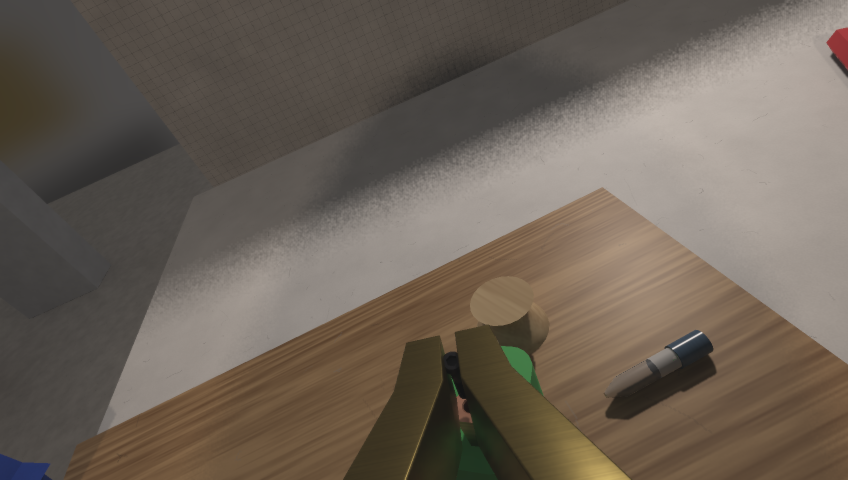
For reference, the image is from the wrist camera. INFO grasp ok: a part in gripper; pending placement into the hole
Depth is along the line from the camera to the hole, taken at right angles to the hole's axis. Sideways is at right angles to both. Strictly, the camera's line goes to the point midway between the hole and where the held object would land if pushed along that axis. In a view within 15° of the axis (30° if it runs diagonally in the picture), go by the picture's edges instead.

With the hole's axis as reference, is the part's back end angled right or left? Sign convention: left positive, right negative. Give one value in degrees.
-3

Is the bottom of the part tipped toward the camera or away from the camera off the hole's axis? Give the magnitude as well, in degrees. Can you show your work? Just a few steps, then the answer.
Bottom at (464, 393)
20 mm back along its center line: (452, 362)
If it were straight, that would be at (439, 346)
The difference has a component of 18.2 px toward the camera
At about 3.48 px/mm, that's 18.2 / 3.48 = 5.2 mm
Its back end leans asin(5.2 / 20) = 15° that way, so its bottom points away from the camera
Final answer: Away, 15°
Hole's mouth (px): (469, 405)
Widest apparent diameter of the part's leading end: 12 px
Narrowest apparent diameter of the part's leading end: 12 px
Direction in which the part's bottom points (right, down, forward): [0.20, 0.60, 0.77]
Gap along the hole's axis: 4.0 mm
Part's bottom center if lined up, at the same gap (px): (465, 397)
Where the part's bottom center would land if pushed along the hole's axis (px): (468, 401)
